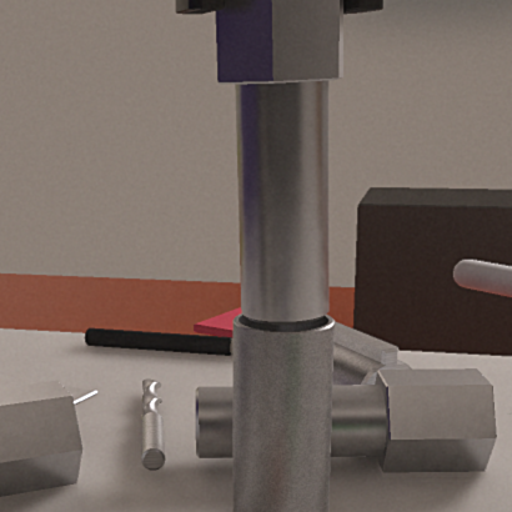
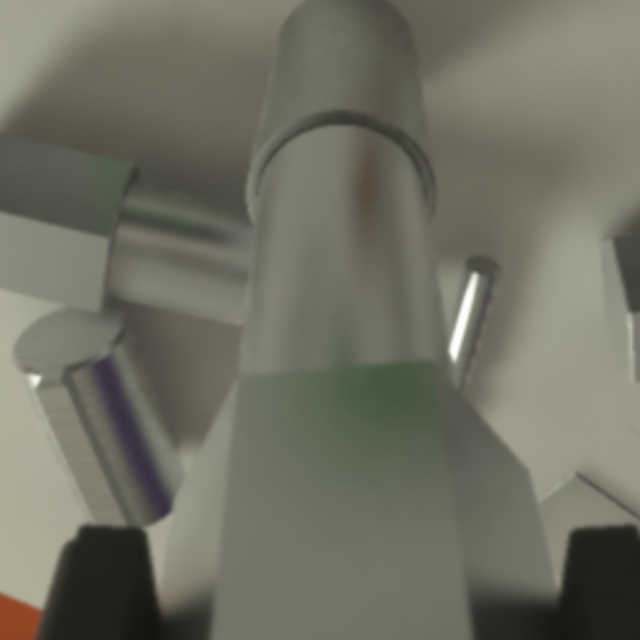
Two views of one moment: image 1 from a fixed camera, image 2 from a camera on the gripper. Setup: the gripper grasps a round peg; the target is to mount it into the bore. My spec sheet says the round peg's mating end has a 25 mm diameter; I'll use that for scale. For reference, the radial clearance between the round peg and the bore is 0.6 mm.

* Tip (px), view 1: (285, 314)
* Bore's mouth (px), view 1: (283, 319)
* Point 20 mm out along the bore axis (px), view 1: (284, 250)
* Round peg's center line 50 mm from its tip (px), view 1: (282, 135)
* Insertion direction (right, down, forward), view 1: [0.01, 0.95, 0.30]
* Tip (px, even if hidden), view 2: (340, 197)
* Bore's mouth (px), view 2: (341, 198)
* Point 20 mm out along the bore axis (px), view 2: (339, 265)
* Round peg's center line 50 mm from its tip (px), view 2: (347, 402)
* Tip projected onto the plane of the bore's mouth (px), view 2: (340, 191)
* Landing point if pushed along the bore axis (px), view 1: (285, 320)
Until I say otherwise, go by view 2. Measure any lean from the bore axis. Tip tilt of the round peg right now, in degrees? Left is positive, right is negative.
+1.7°
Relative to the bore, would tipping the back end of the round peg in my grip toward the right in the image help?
No
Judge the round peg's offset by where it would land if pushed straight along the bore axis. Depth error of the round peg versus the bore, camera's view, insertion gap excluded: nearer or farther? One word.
nearer
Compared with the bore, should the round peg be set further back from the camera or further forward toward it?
Further back
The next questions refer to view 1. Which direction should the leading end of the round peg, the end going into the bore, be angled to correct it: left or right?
left
